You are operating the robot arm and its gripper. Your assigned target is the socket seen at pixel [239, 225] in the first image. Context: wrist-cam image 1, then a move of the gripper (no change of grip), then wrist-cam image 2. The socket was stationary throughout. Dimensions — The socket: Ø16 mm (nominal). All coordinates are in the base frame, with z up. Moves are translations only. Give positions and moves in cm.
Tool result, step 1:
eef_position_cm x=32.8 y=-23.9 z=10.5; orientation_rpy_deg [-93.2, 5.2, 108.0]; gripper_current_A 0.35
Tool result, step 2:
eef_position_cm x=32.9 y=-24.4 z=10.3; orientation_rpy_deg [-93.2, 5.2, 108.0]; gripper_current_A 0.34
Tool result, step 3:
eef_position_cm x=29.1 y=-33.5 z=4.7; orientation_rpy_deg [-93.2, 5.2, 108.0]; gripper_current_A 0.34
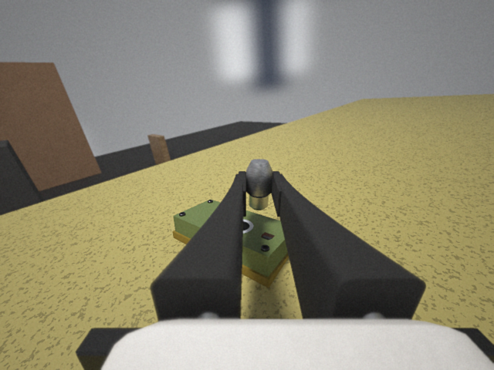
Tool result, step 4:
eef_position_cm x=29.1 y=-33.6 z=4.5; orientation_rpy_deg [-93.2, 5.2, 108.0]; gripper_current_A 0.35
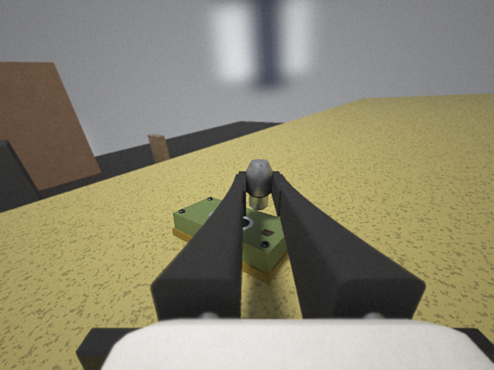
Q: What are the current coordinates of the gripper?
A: x=29.1 y=-33.6 z=4.5

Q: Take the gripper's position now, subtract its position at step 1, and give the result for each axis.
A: x=-3.7 y=-9.7 z=-6.0
